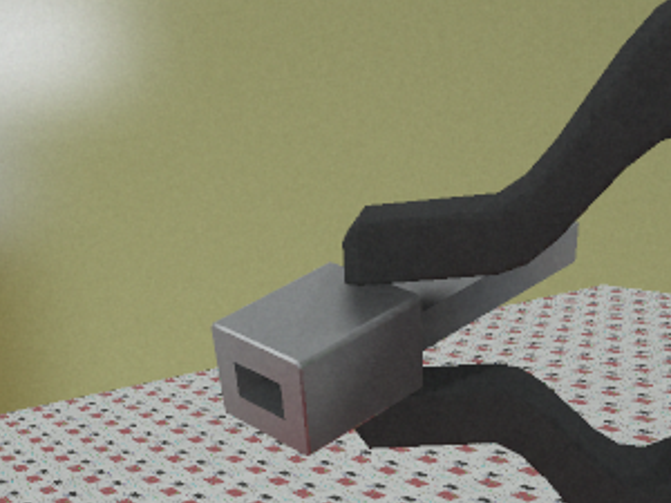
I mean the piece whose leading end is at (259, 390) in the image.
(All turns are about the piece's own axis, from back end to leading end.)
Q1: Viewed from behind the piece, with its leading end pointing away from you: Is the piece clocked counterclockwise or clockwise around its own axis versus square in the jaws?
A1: counterclockwise
